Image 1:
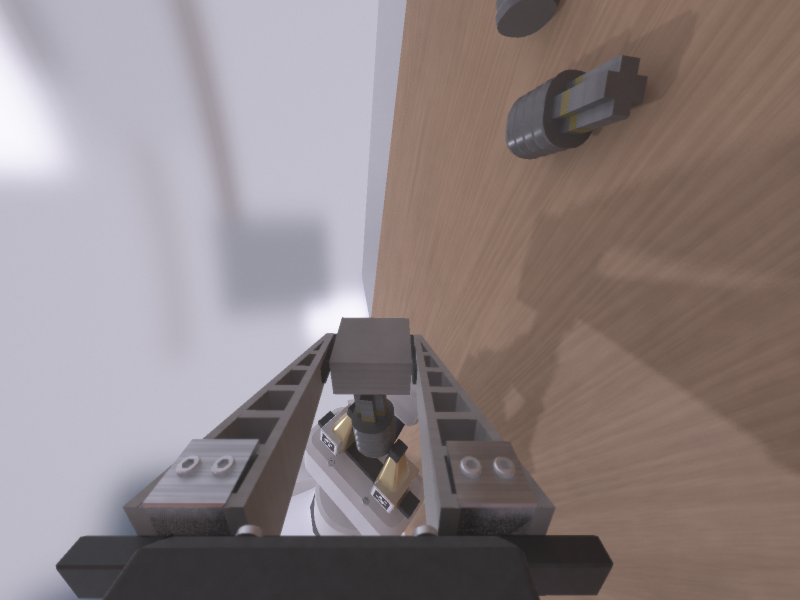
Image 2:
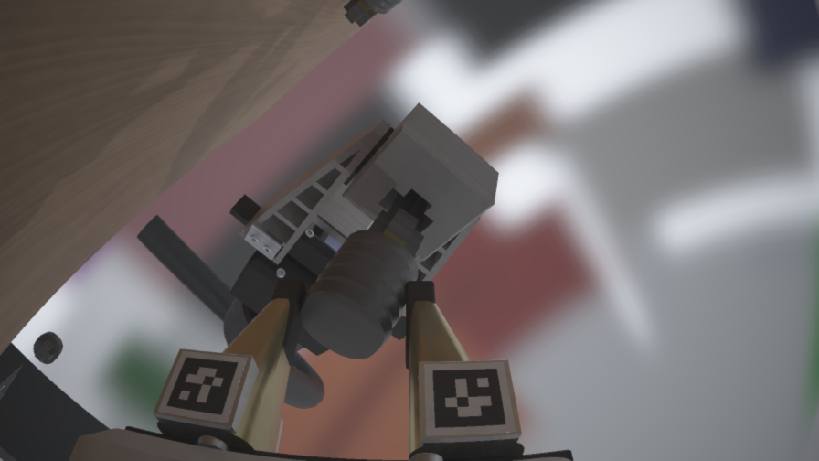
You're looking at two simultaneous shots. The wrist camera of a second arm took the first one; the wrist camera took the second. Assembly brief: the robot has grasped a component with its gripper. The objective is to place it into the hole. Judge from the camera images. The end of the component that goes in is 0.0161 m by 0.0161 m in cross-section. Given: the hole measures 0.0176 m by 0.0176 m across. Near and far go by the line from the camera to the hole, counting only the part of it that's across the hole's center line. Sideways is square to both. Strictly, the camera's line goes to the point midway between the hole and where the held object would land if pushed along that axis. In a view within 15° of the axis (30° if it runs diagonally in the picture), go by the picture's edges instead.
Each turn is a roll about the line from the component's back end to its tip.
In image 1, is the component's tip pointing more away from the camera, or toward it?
Toward
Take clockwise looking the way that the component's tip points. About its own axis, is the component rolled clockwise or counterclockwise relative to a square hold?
Clockwise
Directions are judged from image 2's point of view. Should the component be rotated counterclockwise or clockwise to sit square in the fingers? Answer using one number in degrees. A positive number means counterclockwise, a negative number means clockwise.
28
